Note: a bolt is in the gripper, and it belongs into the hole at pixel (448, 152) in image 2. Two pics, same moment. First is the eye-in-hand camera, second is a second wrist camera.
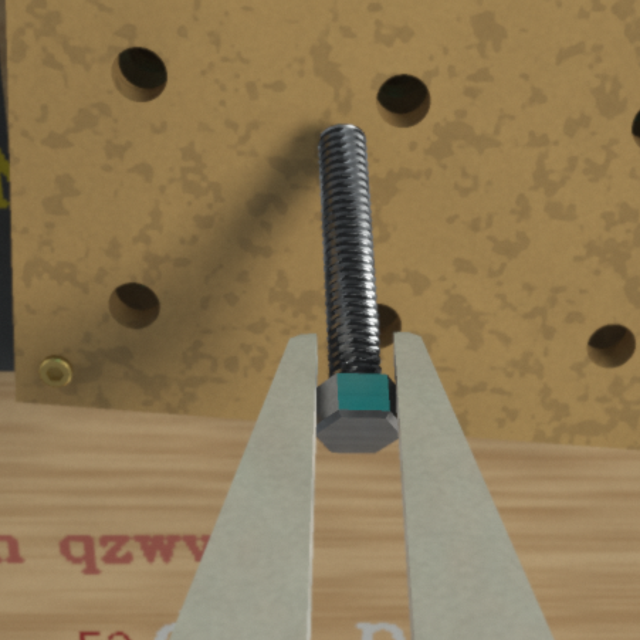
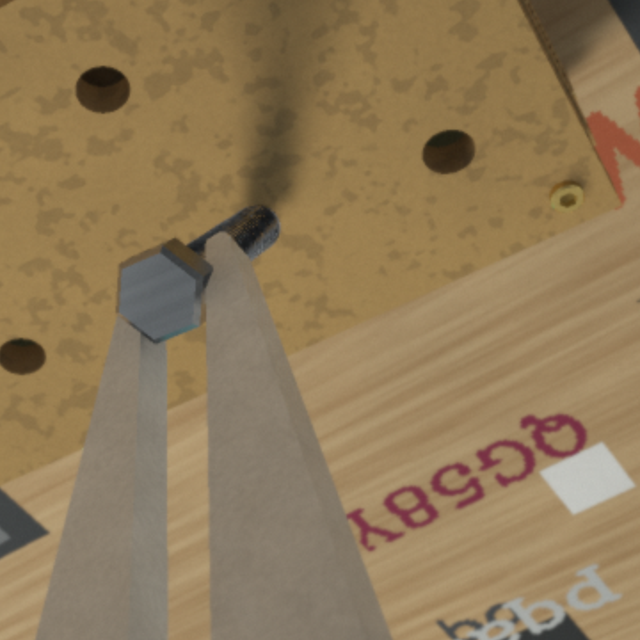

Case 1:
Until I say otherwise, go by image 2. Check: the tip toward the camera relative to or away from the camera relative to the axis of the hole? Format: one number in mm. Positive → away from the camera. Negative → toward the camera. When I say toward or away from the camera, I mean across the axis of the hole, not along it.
3
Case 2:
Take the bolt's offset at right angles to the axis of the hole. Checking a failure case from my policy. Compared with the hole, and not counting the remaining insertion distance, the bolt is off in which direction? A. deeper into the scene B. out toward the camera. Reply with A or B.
A
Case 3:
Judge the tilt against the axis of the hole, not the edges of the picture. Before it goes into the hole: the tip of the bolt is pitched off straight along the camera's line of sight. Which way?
Away from the lens
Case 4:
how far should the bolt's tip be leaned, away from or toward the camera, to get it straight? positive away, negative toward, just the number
-30°
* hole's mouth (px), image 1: [139, 74]
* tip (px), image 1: [342, 137]
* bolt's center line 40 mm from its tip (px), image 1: [358, 428]
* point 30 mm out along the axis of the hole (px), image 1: [102, 152]
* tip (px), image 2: [259, 226]
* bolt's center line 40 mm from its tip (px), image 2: [159, 294]
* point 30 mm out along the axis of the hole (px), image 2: [493, 304]
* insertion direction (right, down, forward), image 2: [-0.02, -0.64, 0.77]
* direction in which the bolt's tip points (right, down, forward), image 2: [0.33, -0.23, 0.91]
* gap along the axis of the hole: 3 mm
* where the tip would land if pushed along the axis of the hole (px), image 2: [257, 212]
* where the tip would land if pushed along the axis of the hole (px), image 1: [341, 130]
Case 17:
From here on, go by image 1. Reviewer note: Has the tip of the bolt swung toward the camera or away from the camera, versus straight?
The tip has swung 31° toward the camera.
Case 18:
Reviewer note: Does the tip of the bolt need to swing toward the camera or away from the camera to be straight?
The tip needs to swing 31° away from the camera.
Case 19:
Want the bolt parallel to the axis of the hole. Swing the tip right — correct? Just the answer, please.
yes
